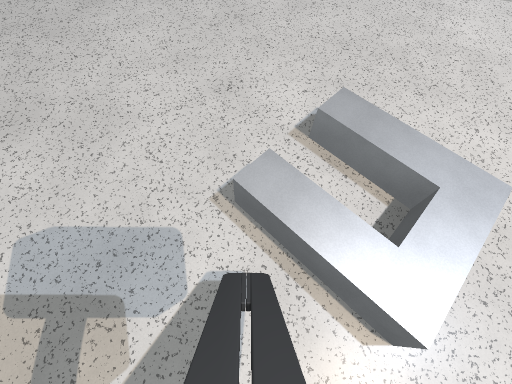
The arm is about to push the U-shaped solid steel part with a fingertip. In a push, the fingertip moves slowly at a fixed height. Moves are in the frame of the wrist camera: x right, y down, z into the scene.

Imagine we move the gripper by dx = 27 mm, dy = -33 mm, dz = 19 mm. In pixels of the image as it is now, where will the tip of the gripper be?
[300, 199]

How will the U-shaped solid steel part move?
It slides, and turns clockwise by about 10° (seen from above).

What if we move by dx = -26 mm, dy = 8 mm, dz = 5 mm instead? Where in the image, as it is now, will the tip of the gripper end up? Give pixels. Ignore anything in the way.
[189, 289]

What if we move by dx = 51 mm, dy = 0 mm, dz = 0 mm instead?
[363, 275]

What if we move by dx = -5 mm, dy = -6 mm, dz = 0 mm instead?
[235, 262]

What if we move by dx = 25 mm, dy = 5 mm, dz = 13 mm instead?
[297, 277]

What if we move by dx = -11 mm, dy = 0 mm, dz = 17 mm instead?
[225, 265]

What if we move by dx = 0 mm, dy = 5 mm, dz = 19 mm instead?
[247, 273]
